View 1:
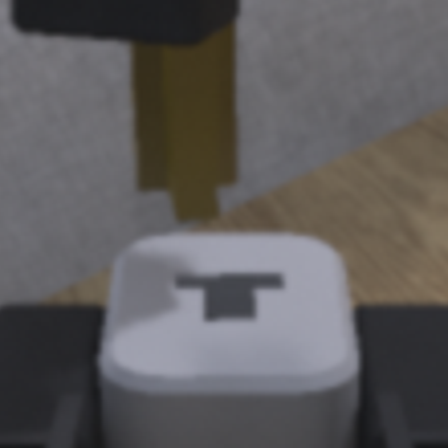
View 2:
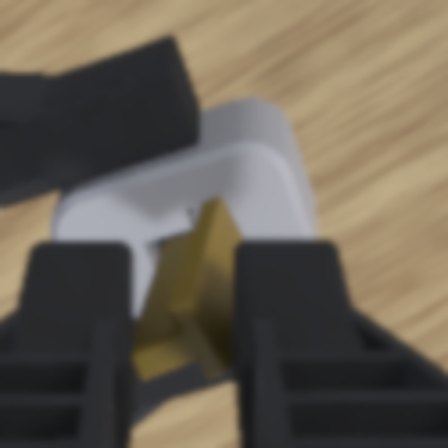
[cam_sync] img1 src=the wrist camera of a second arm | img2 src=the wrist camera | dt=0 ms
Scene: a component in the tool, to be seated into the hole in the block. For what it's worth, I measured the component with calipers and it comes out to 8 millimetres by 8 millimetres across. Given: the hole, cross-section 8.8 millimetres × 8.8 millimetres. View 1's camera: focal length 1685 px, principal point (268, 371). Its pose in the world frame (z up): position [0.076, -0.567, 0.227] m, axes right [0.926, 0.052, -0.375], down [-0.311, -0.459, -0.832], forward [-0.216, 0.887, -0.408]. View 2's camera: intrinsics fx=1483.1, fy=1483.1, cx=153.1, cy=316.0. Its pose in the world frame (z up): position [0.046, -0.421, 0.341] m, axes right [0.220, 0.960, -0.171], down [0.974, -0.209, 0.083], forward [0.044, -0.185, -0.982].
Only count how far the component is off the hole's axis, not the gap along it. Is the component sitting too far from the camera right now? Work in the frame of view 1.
Yes

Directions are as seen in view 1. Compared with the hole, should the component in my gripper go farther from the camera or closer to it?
It should go closer to the camera.
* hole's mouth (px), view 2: (186, 248)

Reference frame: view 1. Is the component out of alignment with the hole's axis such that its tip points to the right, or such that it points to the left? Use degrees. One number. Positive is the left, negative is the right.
0
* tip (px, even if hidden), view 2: (205, 239)
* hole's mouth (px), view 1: (229, 296)

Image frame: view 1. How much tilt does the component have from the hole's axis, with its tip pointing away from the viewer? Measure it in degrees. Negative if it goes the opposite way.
+5

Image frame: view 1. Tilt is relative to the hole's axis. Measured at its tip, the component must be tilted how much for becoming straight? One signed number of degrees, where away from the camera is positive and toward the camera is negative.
-5°
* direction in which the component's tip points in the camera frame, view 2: [0.16, -0.47, 0.87]
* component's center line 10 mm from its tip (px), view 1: (188, 83)
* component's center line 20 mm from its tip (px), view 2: (178, 329)
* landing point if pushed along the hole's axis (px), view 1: (191, 278)

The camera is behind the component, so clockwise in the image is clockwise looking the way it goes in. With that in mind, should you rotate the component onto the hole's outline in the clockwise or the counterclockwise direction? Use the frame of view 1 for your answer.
Rotate it in the clockwise direction.

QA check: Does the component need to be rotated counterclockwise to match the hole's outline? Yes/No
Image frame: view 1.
No
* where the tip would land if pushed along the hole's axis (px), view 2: (207, 214)
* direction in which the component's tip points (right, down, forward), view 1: [-0.01, 0.84, 0.54]
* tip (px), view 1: (190, 201)
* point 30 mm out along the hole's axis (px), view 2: (169, 379)
